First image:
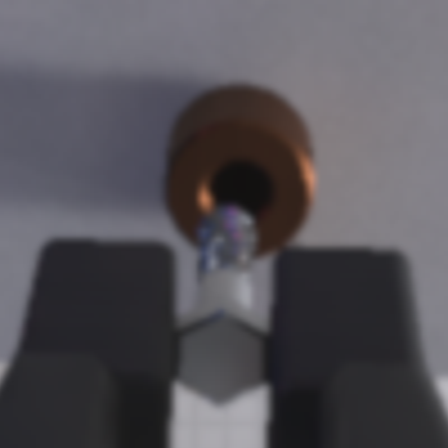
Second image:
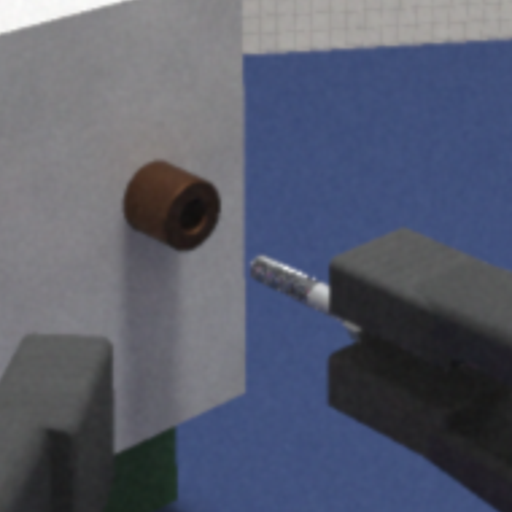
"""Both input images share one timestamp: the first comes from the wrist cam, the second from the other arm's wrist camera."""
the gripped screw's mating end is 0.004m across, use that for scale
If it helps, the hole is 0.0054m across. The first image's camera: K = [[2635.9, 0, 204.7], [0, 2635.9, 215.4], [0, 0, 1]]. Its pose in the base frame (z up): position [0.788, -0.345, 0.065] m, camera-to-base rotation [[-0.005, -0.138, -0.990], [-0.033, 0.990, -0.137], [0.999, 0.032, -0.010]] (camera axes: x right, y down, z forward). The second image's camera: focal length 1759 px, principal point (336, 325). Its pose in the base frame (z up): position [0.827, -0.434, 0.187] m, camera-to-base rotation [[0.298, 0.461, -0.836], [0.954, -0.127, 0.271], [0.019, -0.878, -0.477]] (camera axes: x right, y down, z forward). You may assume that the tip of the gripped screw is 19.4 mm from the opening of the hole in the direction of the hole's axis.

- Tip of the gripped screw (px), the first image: (226, 231)
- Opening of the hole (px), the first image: (238, 192)
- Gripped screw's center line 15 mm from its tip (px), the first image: (223, 304)
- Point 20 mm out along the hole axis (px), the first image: (236, 279)
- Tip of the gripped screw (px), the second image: (258, 267)
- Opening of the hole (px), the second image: (193, 216)
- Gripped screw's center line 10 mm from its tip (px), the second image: (303, 289)
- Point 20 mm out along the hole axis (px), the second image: (277, 256)
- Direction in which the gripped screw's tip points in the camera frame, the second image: [-0.71, -0.35, 0.62]
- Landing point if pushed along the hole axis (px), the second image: (177, 227)
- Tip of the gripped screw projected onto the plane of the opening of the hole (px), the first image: (229, 151)
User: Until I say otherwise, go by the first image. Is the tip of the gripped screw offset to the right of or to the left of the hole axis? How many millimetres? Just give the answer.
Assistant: 0.9 mm left
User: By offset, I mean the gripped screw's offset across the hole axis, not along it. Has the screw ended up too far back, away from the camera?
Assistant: No
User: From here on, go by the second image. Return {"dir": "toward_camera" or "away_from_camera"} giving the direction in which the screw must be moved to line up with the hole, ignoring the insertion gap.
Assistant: {"dir": "away_from_camera"}
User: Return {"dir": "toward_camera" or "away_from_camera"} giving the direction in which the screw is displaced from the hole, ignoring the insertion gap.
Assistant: {"dir": "toward_camera"}
